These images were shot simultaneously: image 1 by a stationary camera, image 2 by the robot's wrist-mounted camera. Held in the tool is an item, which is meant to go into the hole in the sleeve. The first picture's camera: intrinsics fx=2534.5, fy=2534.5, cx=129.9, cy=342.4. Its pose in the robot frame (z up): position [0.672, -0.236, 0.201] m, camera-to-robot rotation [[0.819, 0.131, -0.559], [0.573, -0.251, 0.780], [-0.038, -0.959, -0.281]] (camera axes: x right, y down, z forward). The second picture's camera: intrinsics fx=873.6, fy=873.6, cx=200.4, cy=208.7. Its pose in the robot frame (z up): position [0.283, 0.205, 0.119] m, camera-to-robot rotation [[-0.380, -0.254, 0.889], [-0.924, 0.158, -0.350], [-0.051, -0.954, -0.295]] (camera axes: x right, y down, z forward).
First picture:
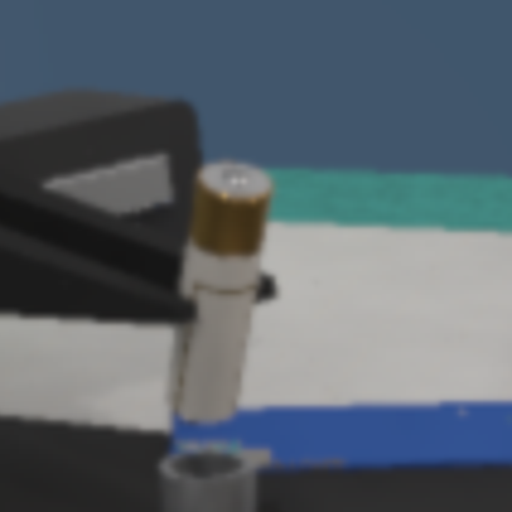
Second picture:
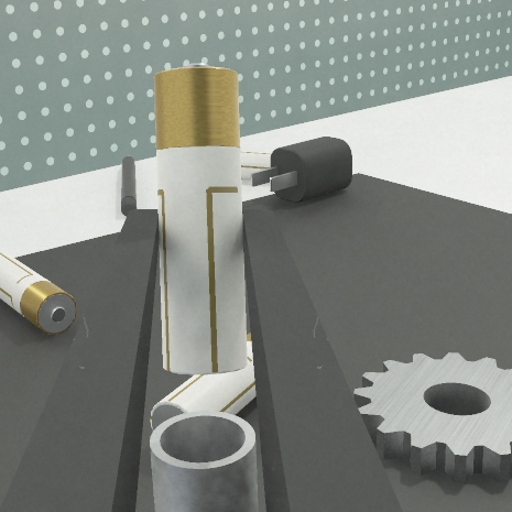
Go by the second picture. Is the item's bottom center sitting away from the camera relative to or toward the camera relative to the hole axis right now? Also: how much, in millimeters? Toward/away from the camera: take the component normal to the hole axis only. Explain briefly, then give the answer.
The second picture: bottom at [205, 367], hole at [202, 438]
The first picture: bottom at [200, 403], hole at [206, 464]
Let g be the gap along the axis, d the offset away from the second picture's camera, and s the offset to the right in the second picture
s ≈ 1.2 mm
In the second picture it looks 11.4 mm out along the axis: 0.85 g + 0.53 d = 11.4
In the first picture it looks 12.0 mm out along the axis: 0.94 g - 0.27 d - 0.19 s = 12.0
Solving: g = 13.1 mm, d = 0.4 mm
=> away, 0.4 mm
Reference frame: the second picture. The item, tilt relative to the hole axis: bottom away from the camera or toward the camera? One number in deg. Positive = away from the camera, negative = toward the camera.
-18
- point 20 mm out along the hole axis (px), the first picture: [202, 368]
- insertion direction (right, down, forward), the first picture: [0.04, 0.96, 0.28]
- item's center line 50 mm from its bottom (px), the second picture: [195, 73]
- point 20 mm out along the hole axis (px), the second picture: [196, 332]
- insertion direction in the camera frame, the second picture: [0.05, 0.95, 0.29]
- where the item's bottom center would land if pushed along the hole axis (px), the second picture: [209, 435]
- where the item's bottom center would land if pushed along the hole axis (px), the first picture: [202, 466]
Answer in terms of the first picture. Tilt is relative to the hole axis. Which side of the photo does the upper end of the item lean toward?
The right.
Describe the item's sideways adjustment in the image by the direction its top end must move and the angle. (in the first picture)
Left, 9°
